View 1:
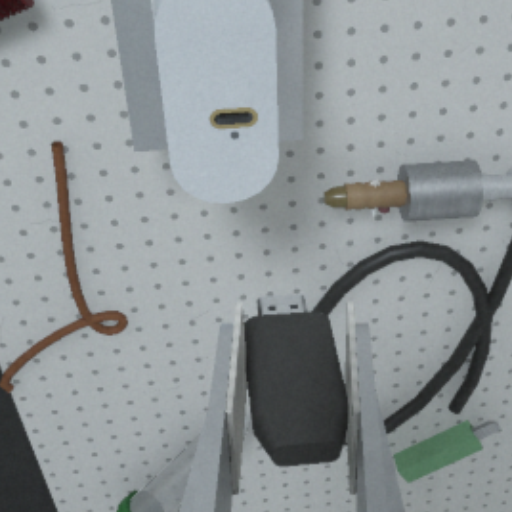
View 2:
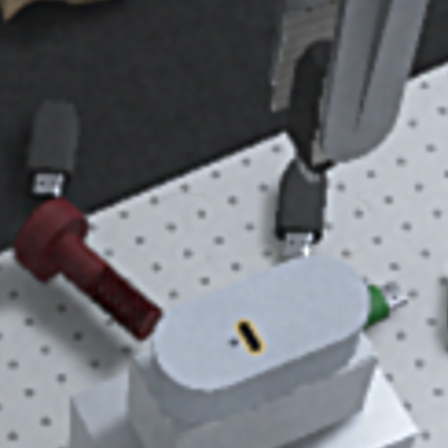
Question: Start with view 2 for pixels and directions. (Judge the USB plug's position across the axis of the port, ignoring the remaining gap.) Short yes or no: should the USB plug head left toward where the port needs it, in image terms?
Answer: Yes
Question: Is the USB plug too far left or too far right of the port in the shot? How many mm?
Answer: Right, 5 mm
